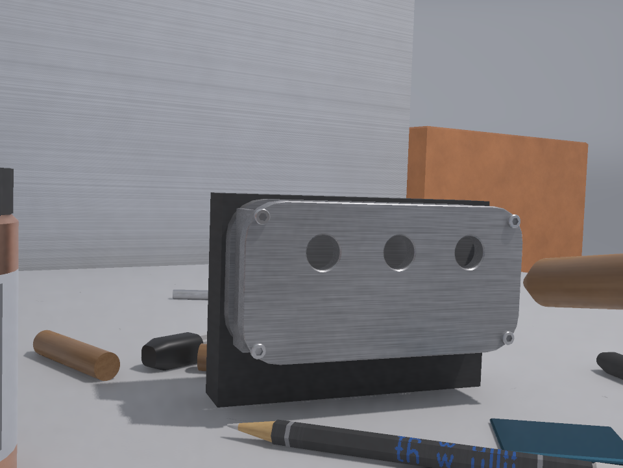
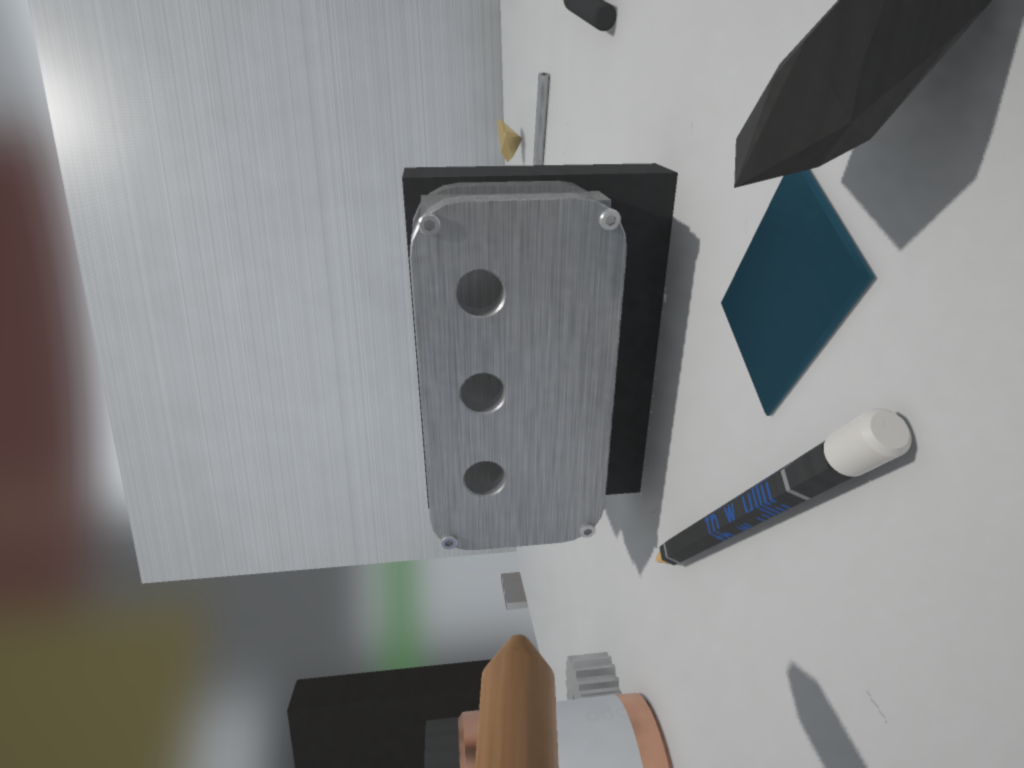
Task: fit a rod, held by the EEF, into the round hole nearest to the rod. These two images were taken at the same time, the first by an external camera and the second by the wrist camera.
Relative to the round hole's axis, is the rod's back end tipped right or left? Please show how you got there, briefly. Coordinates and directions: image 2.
Tip at (518, 642)
20 mm back along its center line: (517, 757)
If it were straight, that would be at (536, 755)
The difference has a component of 19.8 px left
At about 6.92 px/mm, that's 19.8 / 6.92 = 2.9 mm
Its back end leans asin(2.9 / 20) = 8° that way, so its tip points right
=> left
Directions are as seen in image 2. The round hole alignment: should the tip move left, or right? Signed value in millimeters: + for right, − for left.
+0.9
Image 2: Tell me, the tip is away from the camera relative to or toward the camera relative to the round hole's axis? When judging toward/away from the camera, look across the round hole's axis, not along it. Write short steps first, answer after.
Image 2: tip at (518, 642), round hole at (482, 394)
Image 1: tip at (529, 282), round hole at (399, 252)
Let g be the gap along the axis, d the offset away from image 2's camera, and s the offset to the right in image 2
s ≈ -0.9 mm
In image 2 it looks 43.5 mm out along the axis: 0.48 g + 0.88 d = 43.5
In image 1 it looks 33.6 mm out along the axis: 0.48 g - 0.84 d + 0.26 s = 33.6
Solving: g = 80.3 mm, d = 5.6 mm
=> away
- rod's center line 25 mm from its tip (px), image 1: (600, 281)
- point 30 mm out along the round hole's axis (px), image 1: (443, 261)
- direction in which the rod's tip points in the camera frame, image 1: [-0.35, 0.07, 0.93]
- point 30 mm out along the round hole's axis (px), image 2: (492, 452)
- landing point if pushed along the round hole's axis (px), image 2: (482, 411)
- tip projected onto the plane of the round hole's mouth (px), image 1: (385, 252)
